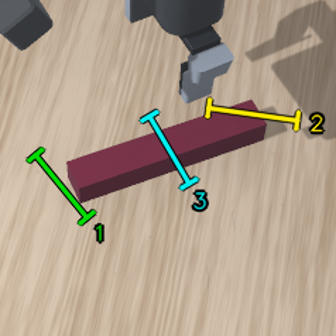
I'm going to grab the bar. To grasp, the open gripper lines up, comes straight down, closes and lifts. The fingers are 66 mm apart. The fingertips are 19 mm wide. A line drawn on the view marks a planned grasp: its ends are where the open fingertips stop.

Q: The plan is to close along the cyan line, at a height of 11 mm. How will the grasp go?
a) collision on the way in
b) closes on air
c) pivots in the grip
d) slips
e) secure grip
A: e
